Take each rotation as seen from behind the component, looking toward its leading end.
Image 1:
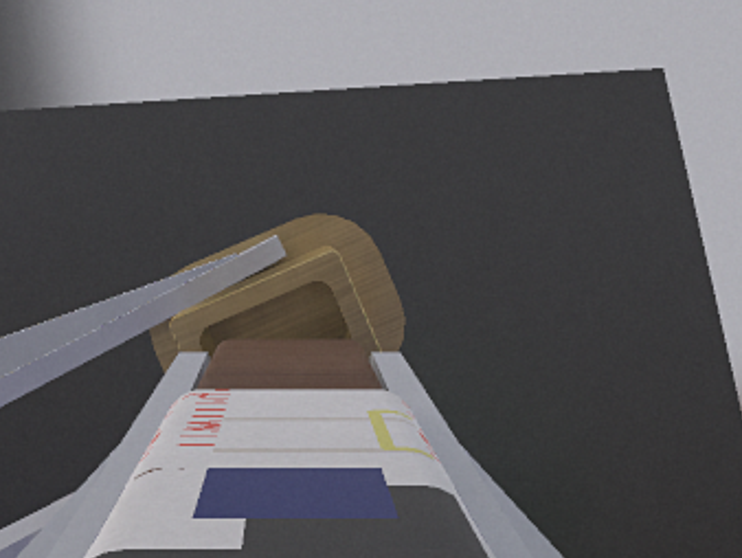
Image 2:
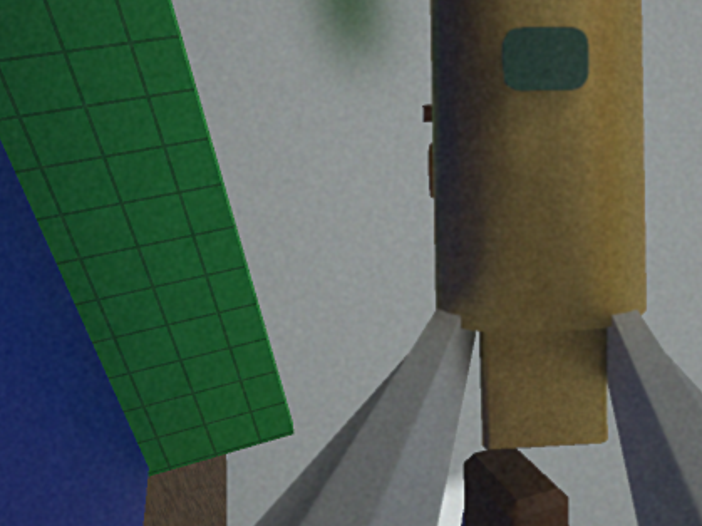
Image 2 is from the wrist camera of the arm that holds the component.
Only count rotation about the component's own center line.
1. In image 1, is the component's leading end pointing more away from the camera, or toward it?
toward

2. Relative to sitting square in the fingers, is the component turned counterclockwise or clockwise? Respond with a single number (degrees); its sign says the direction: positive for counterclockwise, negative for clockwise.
4
